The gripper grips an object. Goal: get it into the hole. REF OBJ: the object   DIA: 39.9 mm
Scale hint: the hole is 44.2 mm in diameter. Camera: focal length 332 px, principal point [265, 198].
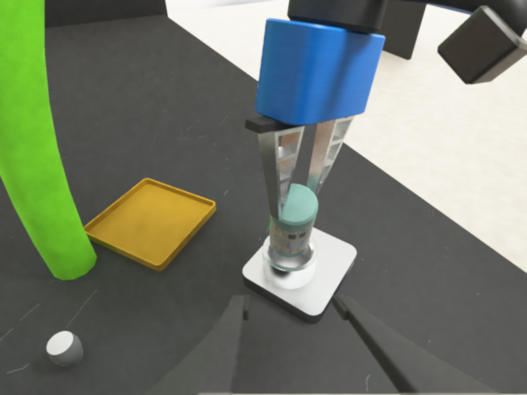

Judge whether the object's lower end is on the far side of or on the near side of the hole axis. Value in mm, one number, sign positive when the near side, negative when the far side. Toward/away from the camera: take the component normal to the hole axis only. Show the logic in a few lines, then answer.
Bottom at [288, 239], hole at [289, 248]
Gap along the axis ≈ 8.4 mm
Pushed straight in, it lands at [288, 245]
Its miss has a component of 3.4 px to the far side
Scale that way ≈ 0.74 px/mm
Offset = 3.4 / 0.74 = 4.6 mm
Answer: -4.6
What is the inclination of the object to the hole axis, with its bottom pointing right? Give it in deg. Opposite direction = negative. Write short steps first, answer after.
Bottom at [288, 239]
50 mm back along its center line: [292, 216]
If it were straight, that would be at [291, 203]
The difference has a component of 1.5 px right
At about 1.11 px/mm, that's 1.5 / 1.11 = 1.4 mm
Its tail end leans asin(1.4 / 50) = 2° that way, so its bottom points left
Answer: -2
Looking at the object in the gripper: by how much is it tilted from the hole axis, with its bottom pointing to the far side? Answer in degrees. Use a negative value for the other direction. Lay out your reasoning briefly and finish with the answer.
If it were straight, the object would be seen about 42° from end-on
It's seen about 24° from end-on
Its tail end leans 42 - 24 = 18° to the near side, so its bottom points to the far side
Answer: 18
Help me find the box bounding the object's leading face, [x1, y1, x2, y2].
[271, 223, 306, 256]
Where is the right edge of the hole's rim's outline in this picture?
[311, 250]
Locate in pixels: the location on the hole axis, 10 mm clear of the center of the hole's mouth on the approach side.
[290, 242]
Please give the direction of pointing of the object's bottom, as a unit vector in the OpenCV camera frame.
[0.00, 0.51, 0.86]
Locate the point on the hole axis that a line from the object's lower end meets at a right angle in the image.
[290, 243]
